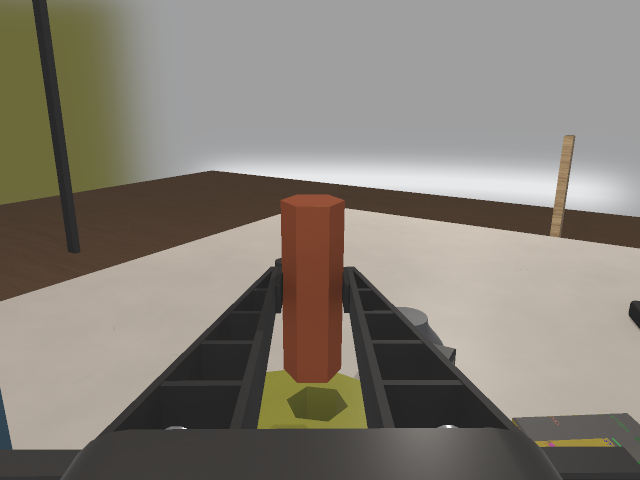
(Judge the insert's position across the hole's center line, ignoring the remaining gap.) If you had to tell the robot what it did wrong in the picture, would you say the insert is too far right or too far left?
I'd say it's too far left.
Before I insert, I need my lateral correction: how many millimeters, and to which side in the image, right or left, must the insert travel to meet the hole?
2 mm, right
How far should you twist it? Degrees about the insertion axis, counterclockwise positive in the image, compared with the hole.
-10.9
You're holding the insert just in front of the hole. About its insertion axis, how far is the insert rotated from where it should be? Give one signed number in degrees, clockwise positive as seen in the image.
-10.9°
